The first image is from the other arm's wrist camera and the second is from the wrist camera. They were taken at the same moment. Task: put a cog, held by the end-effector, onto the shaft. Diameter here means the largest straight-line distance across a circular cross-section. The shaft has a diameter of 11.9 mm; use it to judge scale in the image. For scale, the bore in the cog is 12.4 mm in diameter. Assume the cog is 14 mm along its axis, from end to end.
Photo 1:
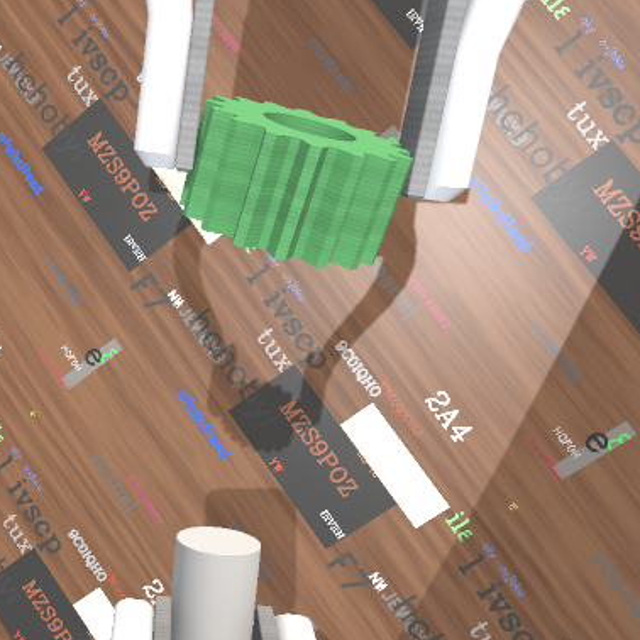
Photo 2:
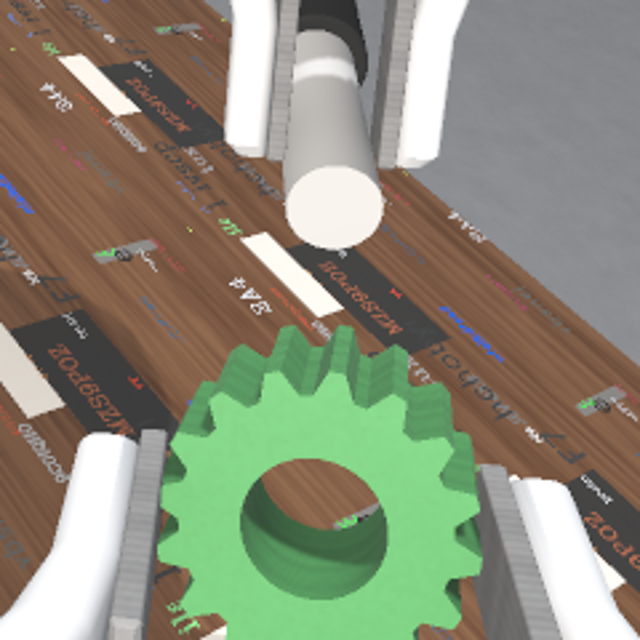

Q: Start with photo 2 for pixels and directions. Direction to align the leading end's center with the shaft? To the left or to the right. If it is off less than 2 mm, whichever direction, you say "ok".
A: right
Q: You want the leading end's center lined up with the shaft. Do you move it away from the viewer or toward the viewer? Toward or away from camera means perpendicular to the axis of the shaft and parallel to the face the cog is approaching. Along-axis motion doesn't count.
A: toward
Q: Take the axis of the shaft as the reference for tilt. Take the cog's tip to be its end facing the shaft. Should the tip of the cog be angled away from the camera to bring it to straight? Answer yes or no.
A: no
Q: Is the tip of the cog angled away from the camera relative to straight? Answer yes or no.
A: yes
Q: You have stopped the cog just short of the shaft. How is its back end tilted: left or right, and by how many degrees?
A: Left, 5.4°
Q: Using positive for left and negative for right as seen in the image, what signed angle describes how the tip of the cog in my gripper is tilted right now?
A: -5.4°
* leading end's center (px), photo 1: (276, 228)
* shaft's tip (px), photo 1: (218, 540)
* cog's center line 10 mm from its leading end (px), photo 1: (299, 156)
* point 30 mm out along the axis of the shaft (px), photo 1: (239, 329)
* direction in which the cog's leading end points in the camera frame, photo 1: [-0.22, 0.86, 0.45]
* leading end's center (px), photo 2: (324, 466)
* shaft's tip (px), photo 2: (334, 208)
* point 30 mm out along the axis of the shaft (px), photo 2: (356, 357)
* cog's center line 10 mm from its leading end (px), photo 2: (316, 509)
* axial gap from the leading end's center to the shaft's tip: 44.0 mm
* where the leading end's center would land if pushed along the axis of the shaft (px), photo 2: (300, 222)
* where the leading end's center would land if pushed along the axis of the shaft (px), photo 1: (245, 537)
